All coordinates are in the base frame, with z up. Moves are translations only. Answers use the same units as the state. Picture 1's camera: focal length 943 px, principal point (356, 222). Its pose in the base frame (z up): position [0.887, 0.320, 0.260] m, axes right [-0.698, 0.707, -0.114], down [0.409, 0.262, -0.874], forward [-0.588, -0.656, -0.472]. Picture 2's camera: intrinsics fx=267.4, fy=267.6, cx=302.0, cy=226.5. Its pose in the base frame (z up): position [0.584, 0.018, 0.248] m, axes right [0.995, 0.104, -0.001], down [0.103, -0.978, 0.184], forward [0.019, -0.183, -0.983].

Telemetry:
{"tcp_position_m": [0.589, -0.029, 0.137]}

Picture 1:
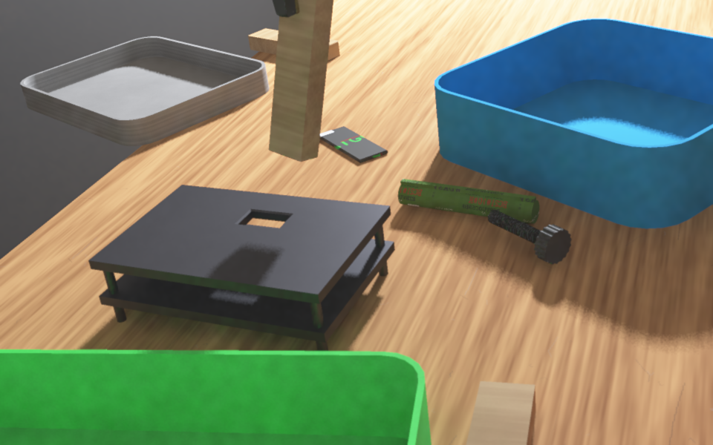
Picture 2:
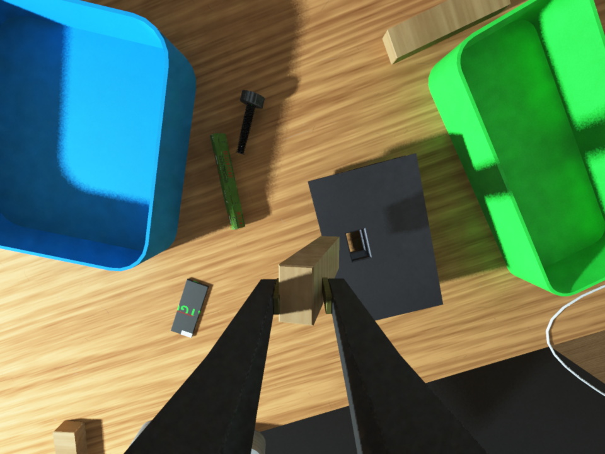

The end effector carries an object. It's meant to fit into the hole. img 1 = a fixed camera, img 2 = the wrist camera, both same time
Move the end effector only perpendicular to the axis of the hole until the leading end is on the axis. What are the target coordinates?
[0.615, -0.028, 0.137]
